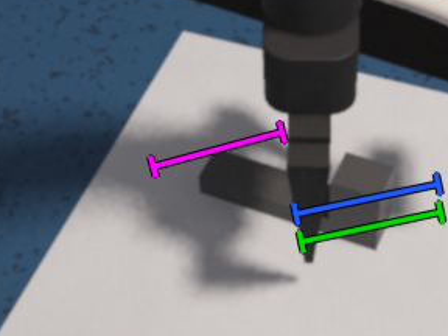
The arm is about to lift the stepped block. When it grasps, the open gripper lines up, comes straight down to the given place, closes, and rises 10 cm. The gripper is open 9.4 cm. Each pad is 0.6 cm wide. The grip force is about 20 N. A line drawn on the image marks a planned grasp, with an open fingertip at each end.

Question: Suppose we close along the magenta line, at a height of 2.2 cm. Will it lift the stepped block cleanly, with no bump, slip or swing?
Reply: No.
